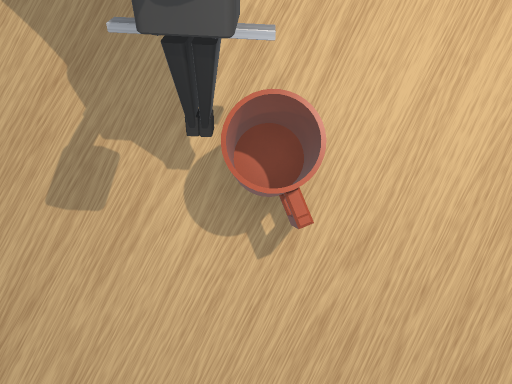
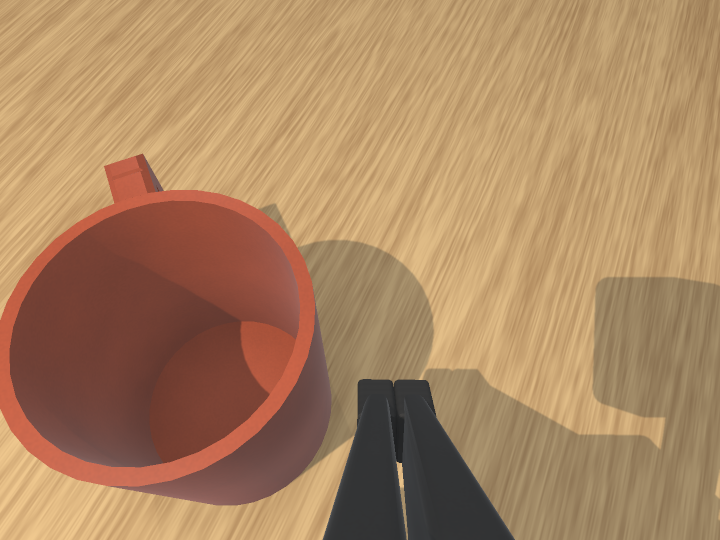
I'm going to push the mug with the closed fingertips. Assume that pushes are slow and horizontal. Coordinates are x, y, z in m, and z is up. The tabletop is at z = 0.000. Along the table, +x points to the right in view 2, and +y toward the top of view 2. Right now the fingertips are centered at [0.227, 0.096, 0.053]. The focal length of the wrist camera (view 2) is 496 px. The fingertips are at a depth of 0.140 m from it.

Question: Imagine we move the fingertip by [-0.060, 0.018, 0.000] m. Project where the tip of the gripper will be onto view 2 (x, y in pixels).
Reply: [191, 341]

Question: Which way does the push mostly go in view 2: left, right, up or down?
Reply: left

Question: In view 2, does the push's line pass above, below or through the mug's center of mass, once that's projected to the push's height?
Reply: Through it

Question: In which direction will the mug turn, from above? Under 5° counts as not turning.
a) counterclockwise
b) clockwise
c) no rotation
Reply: c

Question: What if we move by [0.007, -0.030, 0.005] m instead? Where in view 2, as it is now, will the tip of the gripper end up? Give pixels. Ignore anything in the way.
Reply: [426, 521]
